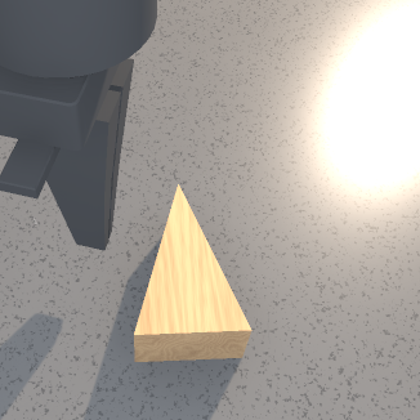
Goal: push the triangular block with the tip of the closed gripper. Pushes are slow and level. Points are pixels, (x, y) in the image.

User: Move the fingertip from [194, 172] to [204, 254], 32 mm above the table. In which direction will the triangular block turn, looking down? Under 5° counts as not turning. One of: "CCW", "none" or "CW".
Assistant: CCW
